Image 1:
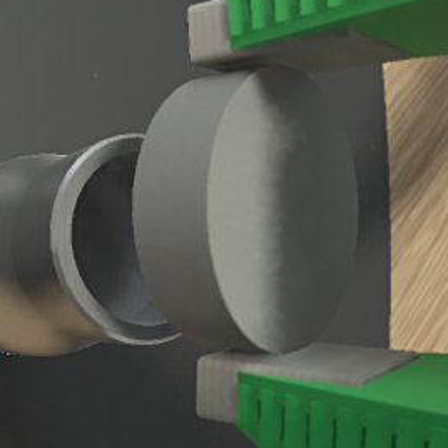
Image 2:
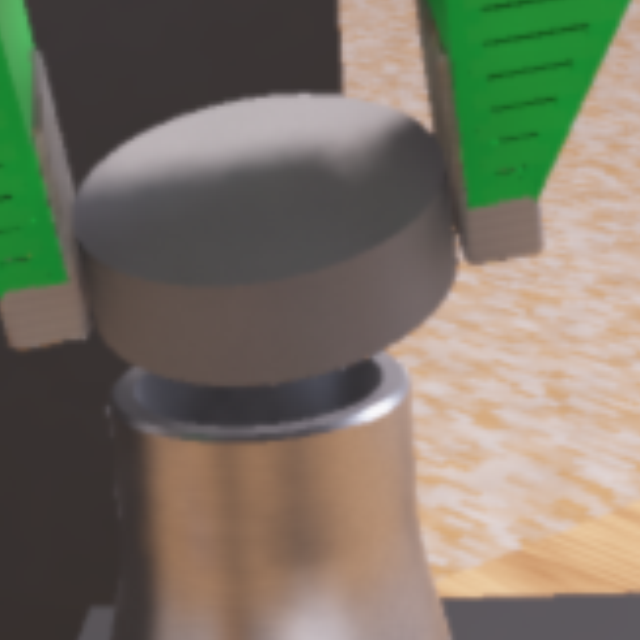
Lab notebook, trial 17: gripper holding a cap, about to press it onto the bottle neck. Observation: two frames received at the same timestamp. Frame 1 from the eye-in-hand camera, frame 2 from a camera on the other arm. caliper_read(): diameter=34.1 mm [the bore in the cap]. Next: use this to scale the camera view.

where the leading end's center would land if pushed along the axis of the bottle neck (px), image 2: (284, 394)
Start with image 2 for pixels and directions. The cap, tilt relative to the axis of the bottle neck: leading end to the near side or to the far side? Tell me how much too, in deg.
far side, 14°
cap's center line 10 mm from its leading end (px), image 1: (282, 209)
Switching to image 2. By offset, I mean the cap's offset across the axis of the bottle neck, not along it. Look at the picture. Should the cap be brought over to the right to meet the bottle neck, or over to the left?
left
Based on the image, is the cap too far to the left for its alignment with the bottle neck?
No
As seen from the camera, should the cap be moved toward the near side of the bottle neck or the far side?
far
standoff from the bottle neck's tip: 13 mm
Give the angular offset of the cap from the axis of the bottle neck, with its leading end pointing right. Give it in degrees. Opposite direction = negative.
6
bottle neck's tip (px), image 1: (149, 237)
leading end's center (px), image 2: (276, 282)
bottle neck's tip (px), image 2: (259, 381)
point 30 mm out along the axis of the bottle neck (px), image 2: (239, 115)
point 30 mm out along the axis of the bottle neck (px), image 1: (283, 213)
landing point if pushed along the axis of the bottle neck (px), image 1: (172, 221)
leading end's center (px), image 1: (223, 210)
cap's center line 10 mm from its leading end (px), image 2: (261, 201)
